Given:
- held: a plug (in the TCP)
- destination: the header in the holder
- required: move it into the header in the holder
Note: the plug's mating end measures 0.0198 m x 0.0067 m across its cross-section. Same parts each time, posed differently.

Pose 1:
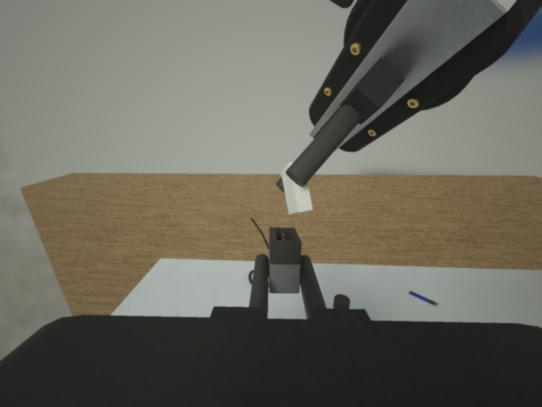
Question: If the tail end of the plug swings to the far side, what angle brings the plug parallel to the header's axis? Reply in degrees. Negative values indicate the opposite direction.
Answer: -12
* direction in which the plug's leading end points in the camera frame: [0.18, 0.98, -0.07]
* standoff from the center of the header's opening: 11 mm

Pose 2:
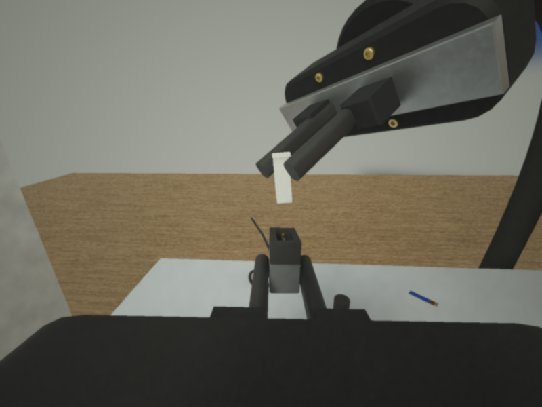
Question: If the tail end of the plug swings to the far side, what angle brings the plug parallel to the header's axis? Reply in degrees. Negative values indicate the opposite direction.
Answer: 3
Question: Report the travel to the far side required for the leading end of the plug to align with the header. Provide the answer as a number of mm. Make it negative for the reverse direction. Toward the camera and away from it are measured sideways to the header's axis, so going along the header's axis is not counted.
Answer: -3
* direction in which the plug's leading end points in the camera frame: [0.09, 0.98, 0.19]
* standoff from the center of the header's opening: 17 mm

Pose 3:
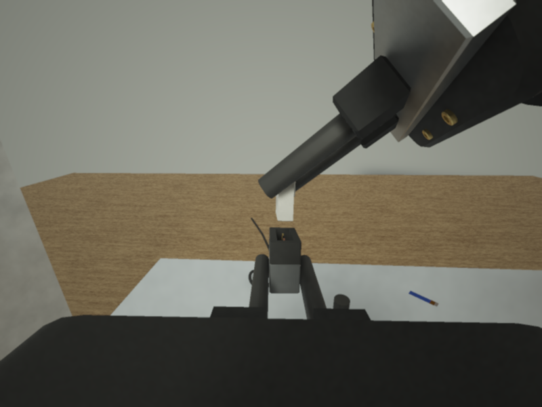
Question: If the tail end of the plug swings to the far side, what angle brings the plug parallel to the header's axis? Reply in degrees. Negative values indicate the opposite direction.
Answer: 0
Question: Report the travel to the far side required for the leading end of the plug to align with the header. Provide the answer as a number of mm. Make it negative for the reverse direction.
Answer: 0
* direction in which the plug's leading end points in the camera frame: [-0.02, 0.99, 0.15]
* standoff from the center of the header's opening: 9 mm

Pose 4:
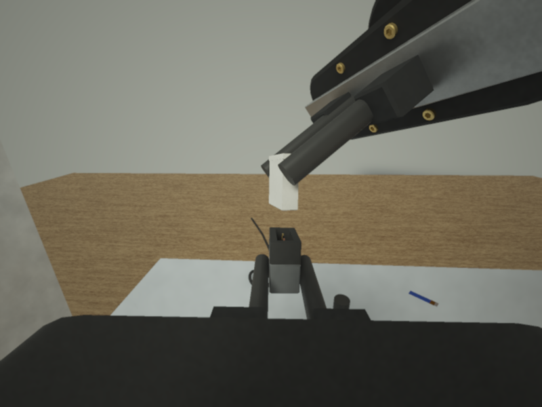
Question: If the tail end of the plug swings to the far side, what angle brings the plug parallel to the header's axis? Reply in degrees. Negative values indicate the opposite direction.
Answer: 0
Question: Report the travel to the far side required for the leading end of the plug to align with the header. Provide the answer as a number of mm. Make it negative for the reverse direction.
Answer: 9
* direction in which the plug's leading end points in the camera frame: [-0.02, 0.99, 0.14]
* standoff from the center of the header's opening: 15 mm

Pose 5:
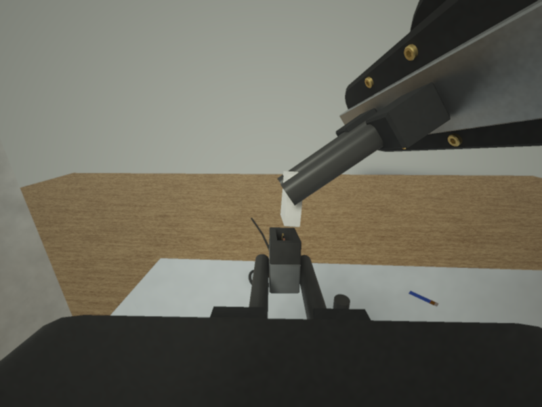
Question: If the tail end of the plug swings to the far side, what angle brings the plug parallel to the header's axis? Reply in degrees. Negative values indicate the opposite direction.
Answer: 2
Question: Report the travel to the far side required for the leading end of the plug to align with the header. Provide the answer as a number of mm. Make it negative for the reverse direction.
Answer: 3
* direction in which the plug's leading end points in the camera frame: [-0.07, 0.98, 0.20]
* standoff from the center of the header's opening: 7 mm

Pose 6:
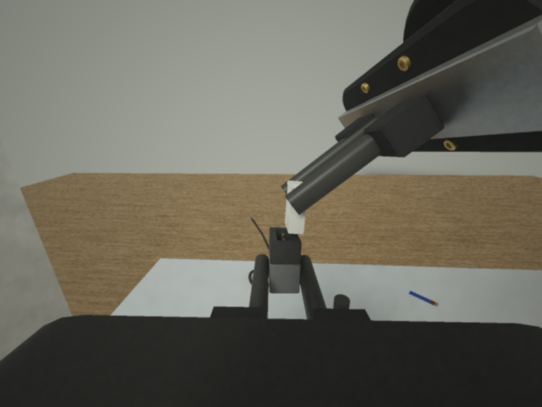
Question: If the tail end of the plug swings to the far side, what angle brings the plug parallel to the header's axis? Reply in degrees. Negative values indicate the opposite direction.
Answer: 0
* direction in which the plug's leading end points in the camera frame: [-0.07, 0.98, 0.16]
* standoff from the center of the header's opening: 3 mm

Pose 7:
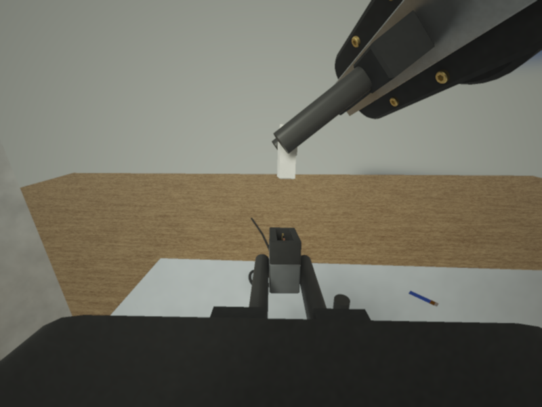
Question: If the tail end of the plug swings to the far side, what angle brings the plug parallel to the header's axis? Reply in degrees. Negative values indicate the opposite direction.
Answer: 0
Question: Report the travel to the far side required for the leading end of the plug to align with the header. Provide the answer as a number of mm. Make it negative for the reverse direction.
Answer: 0
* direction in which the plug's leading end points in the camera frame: [-0.02, 0.99, 0.15]
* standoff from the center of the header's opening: 27 mm

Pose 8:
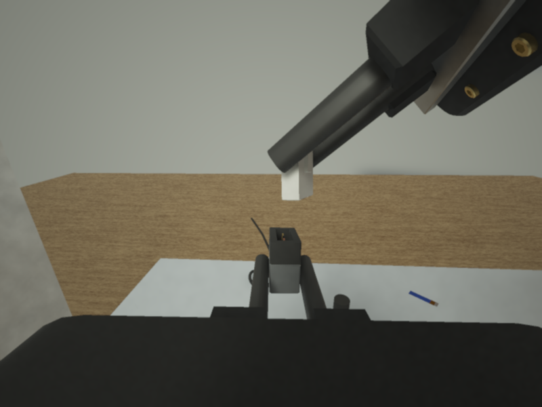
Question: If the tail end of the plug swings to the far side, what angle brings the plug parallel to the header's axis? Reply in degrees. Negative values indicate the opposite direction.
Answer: 0
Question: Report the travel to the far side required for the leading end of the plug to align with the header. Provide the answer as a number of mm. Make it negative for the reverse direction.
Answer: 15
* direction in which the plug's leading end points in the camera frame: [0.03, 0.99, 0.14]
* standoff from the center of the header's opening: 20 mm
